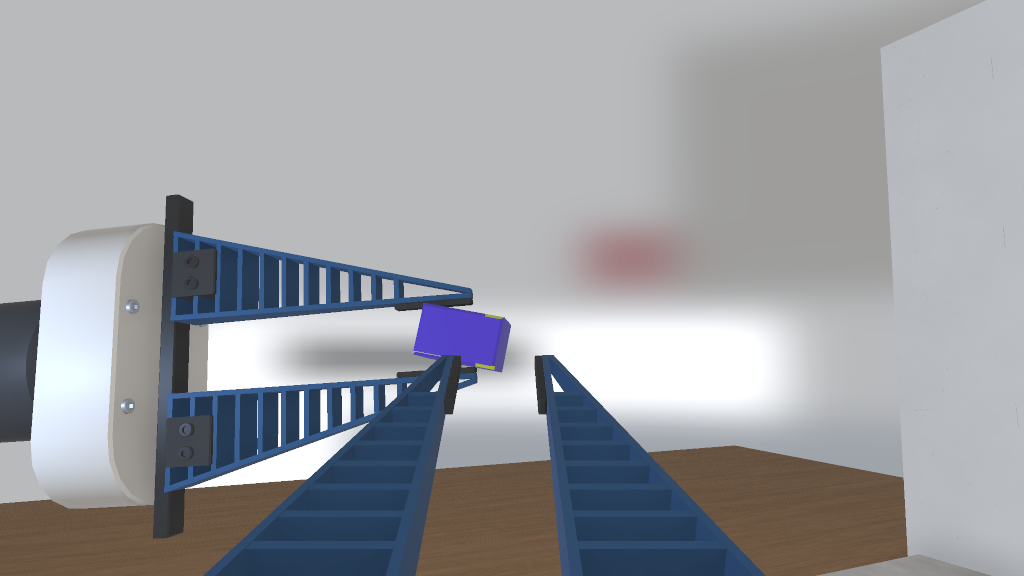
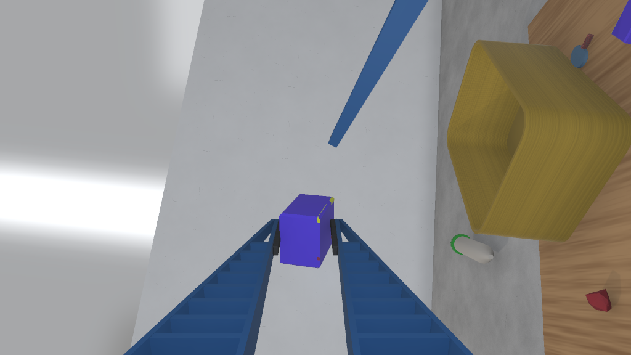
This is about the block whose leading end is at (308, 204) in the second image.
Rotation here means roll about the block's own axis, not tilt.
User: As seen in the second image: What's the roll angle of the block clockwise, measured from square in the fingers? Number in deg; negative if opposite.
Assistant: +15

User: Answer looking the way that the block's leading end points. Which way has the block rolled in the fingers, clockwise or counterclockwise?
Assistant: counterclockwise

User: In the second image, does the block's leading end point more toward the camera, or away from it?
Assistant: toward
